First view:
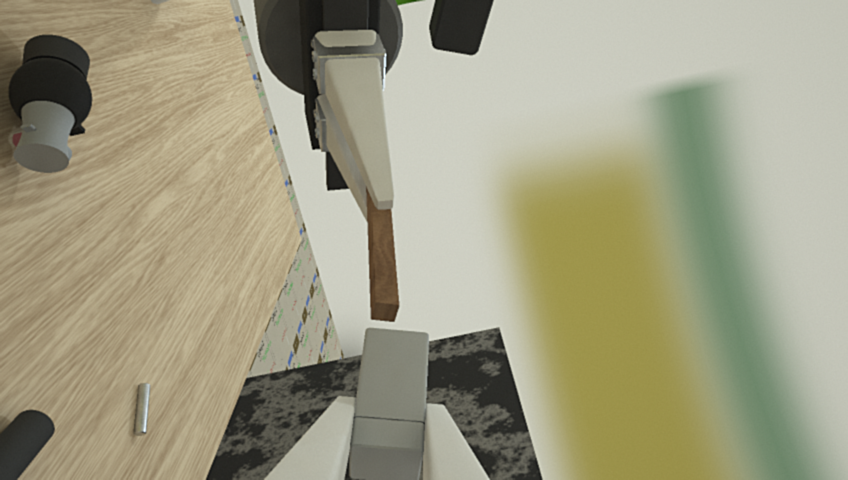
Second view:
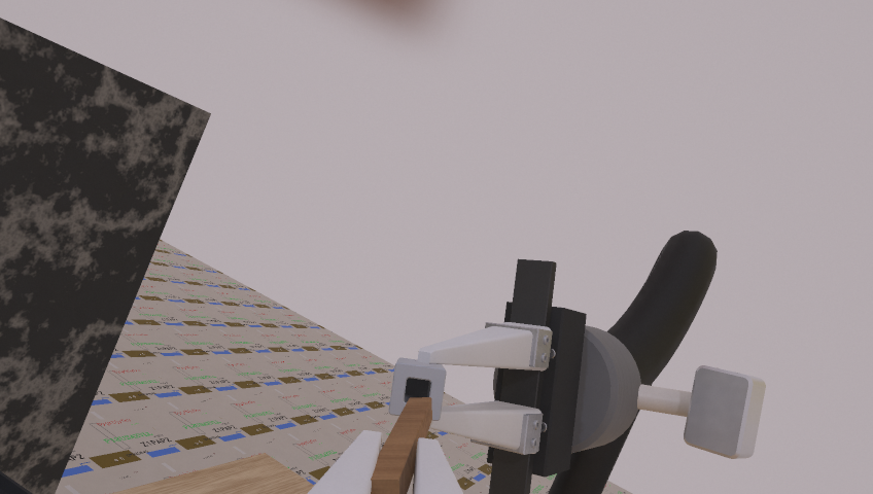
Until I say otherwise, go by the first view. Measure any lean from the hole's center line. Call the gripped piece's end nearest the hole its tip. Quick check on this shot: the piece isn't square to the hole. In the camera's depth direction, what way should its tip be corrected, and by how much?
Away from the camera, 5.5°

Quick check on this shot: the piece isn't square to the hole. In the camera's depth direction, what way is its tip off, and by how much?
Toward the camera, 5.5°

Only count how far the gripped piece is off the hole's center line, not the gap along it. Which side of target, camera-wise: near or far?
Near.

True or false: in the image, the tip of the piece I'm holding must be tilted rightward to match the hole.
False

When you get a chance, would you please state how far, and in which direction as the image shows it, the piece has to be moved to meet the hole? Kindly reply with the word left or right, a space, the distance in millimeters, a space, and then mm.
right 4.1 mm

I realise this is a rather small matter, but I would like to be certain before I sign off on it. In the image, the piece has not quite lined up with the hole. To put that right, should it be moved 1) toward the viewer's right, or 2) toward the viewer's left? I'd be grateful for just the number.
1

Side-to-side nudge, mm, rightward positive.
4.1 mm
